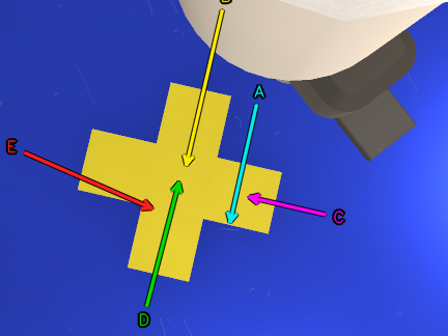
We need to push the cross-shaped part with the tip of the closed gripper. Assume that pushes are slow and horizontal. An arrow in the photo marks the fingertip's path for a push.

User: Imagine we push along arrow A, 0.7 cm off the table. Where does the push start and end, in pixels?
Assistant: From [256, 105] to [230, 221]

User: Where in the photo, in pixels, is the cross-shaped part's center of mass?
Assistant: [180, 180]

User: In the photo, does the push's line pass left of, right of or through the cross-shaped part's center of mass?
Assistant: Right of it

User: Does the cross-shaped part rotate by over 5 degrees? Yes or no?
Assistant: Yes
